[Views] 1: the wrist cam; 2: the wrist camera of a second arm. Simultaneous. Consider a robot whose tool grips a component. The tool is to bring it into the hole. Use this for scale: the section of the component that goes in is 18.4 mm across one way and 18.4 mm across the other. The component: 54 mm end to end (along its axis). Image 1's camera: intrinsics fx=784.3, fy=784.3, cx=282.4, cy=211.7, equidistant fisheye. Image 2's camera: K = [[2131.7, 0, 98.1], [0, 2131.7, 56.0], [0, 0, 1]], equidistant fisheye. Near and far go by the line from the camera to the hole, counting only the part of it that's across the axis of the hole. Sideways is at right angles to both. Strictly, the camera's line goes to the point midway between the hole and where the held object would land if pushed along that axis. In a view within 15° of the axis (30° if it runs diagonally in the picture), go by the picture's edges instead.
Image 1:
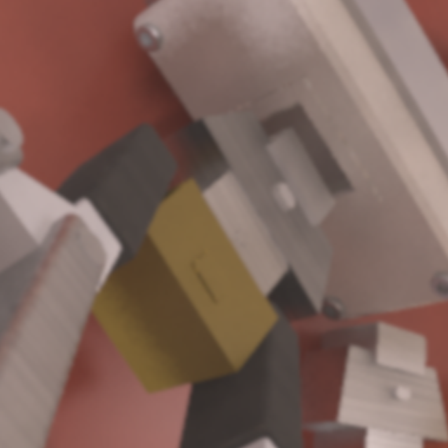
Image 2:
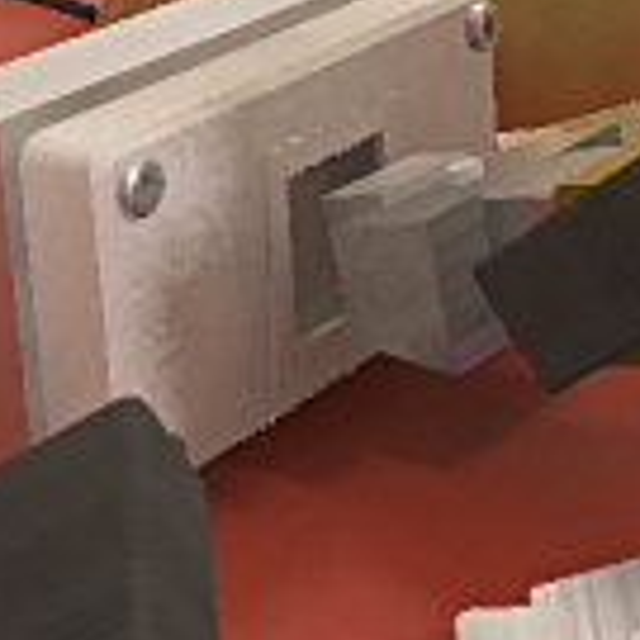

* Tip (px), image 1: [280, 179]
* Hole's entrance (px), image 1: [290, 161]
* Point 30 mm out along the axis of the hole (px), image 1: [212, 242]
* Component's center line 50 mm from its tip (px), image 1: [155, 303]
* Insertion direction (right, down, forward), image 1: [0.50, -0.55, 0.67]
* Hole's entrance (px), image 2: [341, 237]
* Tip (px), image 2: [377, 245]
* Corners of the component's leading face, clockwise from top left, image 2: [320, 199], [404, 160], [431, 289], [349, 334]
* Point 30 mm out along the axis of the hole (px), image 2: [551, 270]
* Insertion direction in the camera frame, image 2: [-0.77, -0.08, 0.63]
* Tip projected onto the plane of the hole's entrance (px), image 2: [348, 241]
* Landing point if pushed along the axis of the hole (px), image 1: [291, 168]

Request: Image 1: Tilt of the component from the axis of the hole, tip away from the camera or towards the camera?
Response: Away

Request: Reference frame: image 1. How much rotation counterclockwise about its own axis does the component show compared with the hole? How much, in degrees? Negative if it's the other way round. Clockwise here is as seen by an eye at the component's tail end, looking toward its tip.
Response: 0.0
